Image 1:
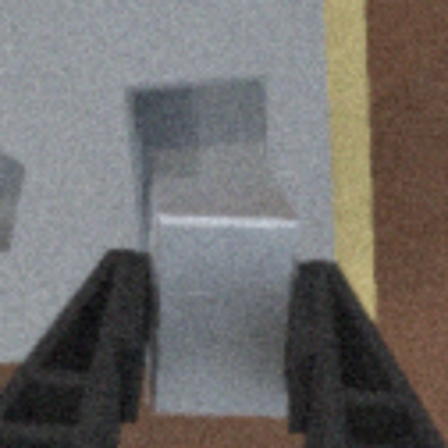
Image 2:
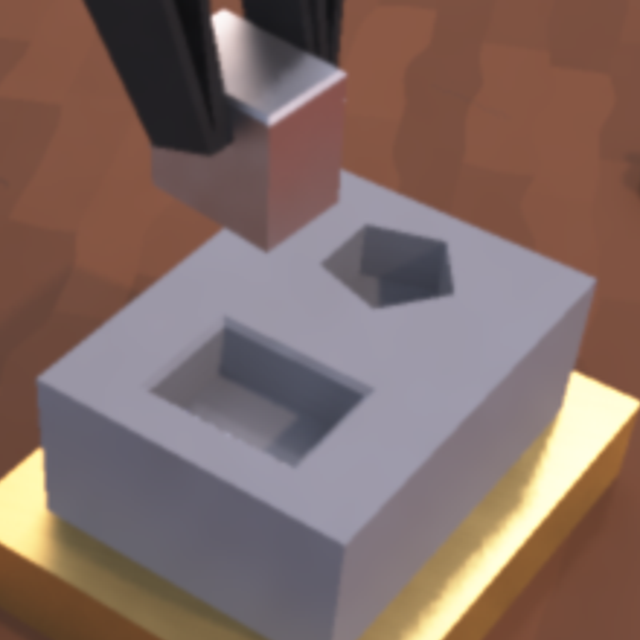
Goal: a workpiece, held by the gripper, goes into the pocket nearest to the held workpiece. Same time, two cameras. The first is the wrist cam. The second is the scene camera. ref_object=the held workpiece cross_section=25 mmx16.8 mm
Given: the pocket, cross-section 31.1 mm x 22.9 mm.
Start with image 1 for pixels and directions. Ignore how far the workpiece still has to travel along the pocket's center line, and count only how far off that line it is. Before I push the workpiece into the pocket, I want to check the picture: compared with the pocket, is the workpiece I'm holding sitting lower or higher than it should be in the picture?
lower

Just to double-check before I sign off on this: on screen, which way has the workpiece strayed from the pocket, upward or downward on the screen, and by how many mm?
Downward, 4.9 mm

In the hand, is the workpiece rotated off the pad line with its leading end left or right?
left

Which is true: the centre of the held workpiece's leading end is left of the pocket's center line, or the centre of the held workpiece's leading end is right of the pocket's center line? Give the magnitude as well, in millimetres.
0.5 mm right

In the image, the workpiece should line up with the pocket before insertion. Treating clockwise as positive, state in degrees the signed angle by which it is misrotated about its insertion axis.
+7°
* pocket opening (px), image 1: [204, 175]
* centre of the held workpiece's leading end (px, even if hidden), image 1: [208, 263]
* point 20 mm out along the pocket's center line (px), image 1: [204, 200]
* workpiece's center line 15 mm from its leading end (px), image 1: [216, 296]
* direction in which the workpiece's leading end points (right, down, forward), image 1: [-0.04, -0.27, 0.96]
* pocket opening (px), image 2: [257, 388]
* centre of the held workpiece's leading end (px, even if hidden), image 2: [244, 197]
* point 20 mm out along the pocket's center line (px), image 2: [264, 298]
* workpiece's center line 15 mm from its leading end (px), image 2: [245, 117]
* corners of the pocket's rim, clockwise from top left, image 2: [148, 386], [225, 320], [366, 390], [293, 461]
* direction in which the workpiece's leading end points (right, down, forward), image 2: [0.03, 0.62, 0.78]
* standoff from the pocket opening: 38.1 mm
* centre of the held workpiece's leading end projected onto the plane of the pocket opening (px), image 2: [234, 377]
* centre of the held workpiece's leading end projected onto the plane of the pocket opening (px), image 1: [207, 202]

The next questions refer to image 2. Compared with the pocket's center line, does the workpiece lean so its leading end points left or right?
right
